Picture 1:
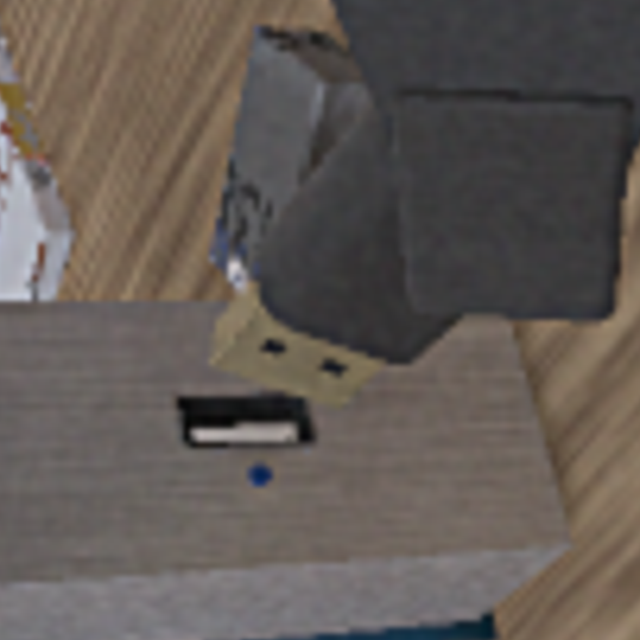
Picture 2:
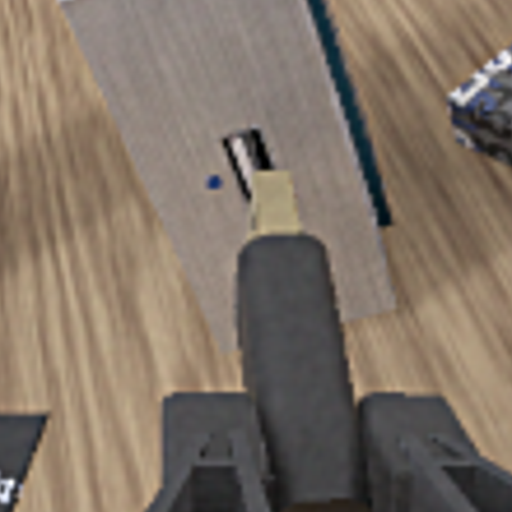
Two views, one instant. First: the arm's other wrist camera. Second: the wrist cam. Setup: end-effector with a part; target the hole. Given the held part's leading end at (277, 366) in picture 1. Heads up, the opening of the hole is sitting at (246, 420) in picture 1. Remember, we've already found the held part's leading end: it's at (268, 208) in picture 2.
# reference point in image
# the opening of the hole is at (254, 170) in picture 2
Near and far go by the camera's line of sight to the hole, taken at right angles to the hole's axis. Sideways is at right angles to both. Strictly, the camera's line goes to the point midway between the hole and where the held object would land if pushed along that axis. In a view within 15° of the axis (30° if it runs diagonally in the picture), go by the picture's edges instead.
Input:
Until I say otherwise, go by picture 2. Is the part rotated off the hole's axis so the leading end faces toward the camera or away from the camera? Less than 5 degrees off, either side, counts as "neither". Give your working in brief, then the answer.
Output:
If it were straight, the part would be seen about 40° from end-on
It's seen about 43° from end-on
Its rear end leans 43 - 40 = 3° away from the camera, so its leading end points toward the camera
Final answer: neither
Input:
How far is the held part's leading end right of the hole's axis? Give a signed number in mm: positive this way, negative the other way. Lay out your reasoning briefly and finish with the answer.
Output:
Leading end at (268, 208), hole at (254, 170)
Gap along the axis ≈ 8.1 mm
Pushed straight in, it lands at (261, 167)
Its miss has a component of 8.2 px right
Scale that way ≈ 8.14 px/mm
Offset = 8.2 / 8.14 = 1.0 mm
Final answer: 1.0
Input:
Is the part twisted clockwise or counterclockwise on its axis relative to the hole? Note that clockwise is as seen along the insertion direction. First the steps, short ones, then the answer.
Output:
Across its leading end, its midline runs from (249, 208) to (287, 207)
Matched to the hole, that would run from (250, 213) to (286, 203)
So it's rolled about 20° clockwise
Final answer: clockwise
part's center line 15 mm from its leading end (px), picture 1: (359, 277)
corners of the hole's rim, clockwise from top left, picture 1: (176, 397), (304, 394), (316, 443), (186, 448)
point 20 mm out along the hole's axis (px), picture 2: (269, 279)
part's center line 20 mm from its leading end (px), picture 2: (287, 330)
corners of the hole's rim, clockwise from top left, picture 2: (220, 138), (258, 128), (286, 201), (249, 211)
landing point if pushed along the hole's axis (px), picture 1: (242, 409)
